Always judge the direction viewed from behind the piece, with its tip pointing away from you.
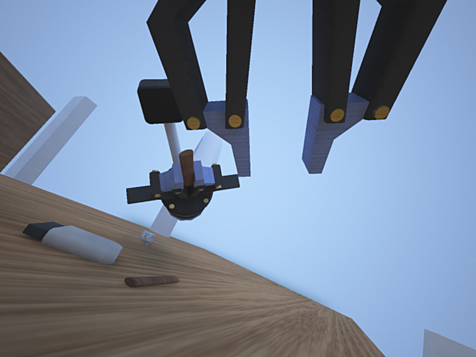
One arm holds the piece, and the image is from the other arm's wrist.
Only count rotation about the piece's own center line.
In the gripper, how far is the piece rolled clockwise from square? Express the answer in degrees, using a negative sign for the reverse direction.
+17.1
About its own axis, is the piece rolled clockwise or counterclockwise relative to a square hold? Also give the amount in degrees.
Clockwise, 17.1°
